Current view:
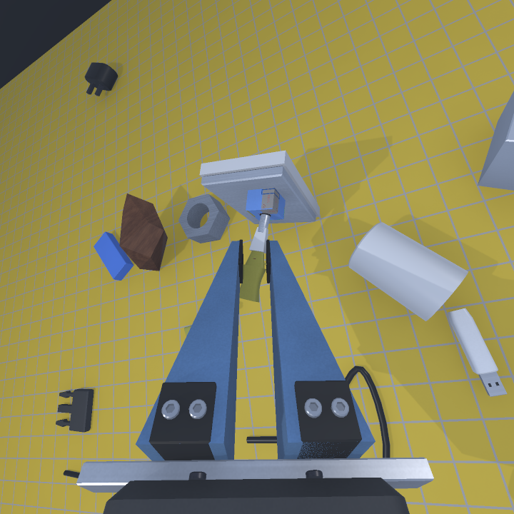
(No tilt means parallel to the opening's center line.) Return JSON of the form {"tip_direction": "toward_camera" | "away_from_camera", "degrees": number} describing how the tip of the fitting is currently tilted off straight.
{"tip_direction": "toward_camera", "degrees": 5}

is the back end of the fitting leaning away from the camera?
yes

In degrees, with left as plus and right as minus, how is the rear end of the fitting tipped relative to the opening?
+6°
